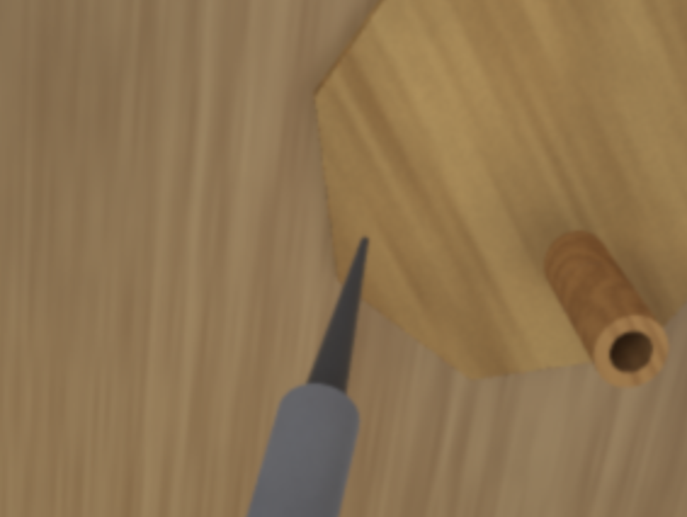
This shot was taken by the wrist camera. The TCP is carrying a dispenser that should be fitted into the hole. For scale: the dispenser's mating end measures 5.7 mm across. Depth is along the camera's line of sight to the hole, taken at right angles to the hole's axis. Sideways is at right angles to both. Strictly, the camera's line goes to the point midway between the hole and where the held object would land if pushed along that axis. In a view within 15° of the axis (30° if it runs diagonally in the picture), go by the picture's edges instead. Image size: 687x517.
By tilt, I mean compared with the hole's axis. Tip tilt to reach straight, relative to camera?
9° away from the camera.

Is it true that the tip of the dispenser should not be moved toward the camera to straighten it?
Yes

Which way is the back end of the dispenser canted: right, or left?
It's canted left.

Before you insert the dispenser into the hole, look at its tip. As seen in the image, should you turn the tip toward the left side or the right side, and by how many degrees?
The left side, 18 degrees

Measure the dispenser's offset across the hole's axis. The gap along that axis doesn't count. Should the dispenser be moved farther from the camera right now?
Yes

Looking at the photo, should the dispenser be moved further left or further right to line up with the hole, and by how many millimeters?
Further right, 26.6 mm

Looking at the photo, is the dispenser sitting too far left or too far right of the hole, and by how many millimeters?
Too far left, 26.6 mm

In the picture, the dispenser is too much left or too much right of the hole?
Too much left
